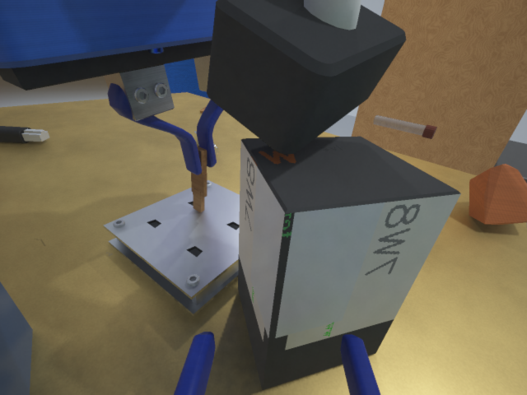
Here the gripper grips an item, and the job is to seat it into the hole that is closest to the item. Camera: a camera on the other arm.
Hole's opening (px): (194, 203)
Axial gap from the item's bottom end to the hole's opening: 0.3 mm
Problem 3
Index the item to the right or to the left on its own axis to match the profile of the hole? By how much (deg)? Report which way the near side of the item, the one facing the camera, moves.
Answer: Unclear from this view: somewhere between 28° left and 13° right. A closer look or another angle would help.
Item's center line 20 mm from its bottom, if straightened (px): (197, 179)
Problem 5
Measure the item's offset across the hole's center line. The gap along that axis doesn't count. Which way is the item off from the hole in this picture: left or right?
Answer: right
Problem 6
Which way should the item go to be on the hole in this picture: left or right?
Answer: left
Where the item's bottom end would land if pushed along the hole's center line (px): (199, 209)
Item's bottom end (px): (199, 209)
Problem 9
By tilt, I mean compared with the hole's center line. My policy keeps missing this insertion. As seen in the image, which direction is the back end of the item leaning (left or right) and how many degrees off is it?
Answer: Right, 3 degrees
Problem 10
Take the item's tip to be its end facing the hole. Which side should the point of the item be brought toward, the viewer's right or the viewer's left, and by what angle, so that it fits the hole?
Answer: The viewer's right, 3°
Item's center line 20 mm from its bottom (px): (199, 178)
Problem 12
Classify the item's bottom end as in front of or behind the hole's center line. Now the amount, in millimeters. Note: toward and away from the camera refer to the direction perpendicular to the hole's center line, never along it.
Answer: 7.5 mm in front
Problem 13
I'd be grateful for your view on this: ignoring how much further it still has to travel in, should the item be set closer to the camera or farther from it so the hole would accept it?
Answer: farther
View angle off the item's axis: 58°
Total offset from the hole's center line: 7.9 mm
